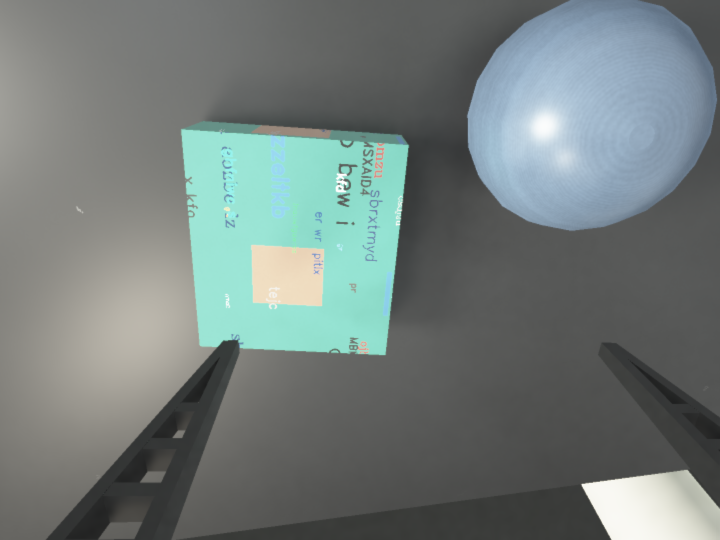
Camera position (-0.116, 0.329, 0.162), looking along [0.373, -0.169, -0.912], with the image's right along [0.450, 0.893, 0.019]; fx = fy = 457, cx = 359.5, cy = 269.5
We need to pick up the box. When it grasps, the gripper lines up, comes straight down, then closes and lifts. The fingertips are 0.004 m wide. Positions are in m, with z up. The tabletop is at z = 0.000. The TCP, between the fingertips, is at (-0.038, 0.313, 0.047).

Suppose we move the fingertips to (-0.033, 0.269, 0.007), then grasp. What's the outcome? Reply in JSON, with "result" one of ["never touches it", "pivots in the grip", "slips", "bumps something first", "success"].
{"result": "never touches it"}

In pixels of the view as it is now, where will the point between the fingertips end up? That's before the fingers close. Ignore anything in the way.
(311, 342)

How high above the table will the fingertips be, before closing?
0.007 m

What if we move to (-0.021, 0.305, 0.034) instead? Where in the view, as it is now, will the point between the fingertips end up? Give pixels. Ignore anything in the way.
(413, 373)
